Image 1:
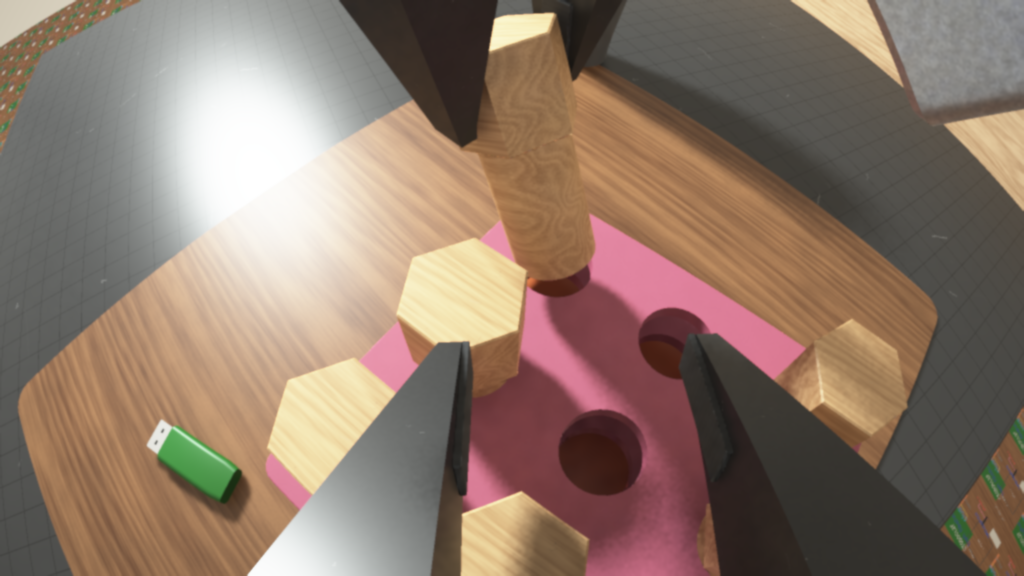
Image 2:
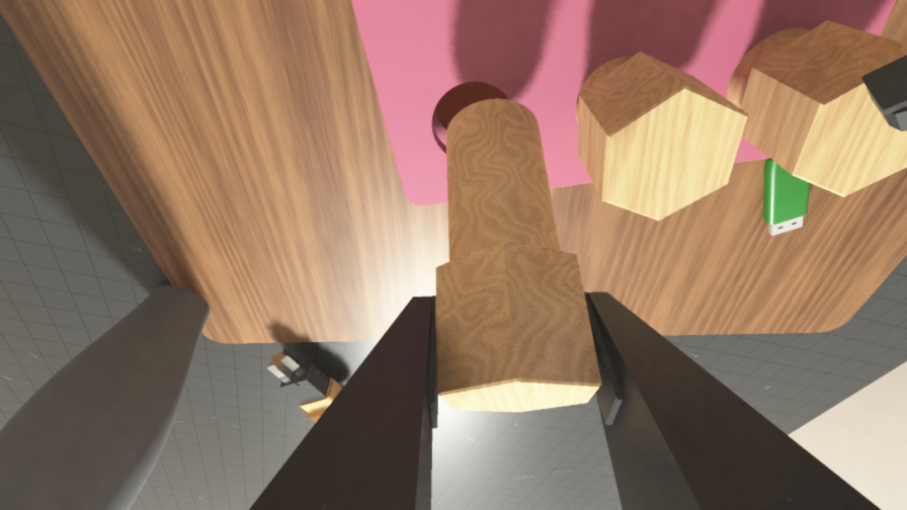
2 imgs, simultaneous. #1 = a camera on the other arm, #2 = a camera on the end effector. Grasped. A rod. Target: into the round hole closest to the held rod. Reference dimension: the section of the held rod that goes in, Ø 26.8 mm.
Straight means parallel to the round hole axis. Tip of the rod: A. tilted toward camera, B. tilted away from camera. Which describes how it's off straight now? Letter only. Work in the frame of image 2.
A

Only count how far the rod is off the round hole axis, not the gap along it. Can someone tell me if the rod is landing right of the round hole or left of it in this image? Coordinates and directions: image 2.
It's landing right of it.

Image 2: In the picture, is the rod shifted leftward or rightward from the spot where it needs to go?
It's shifted rightward.

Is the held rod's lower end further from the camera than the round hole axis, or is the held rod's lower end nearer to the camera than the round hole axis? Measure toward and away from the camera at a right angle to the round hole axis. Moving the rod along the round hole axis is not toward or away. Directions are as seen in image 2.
Nearer

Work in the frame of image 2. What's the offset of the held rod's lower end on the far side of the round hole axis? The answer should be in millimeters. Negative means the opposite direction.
-2.6
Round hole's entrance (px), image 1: (555,264)
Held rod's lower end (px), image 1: (556,256)
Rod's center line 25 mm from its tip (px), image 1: (539,193)
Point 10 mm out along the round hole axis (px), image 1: (557,247)
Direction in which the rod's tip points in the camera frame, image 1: [0.25, 0.71, 0.66]
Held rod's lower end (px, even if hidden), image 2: (491,131)
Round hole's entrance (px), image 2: (473,125)
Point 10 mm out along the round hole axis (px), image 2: (475,138)
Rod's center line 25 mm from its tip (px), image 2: (498,200)
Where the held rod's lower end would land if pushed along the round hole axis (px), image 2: (488,114)
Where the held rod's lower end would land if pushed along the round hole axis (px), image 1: (553,278)

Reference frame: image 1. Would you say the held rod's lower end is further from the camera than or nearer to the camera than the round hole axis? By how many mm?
Nearer, 5.7 mm

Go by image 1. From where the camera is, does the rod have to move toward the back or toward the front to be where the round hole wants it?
back
